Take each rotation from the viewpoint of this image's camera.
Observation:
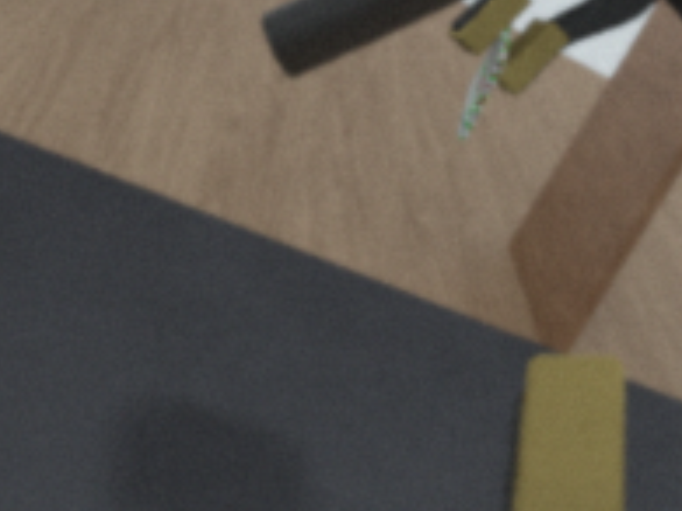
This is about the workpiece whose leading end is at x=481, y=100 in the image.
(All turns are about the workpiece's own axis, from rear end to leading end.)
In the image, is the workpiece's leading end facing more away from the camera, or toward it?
Toward
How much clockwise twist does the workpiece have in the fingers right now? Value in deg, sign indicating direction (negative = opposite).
-23
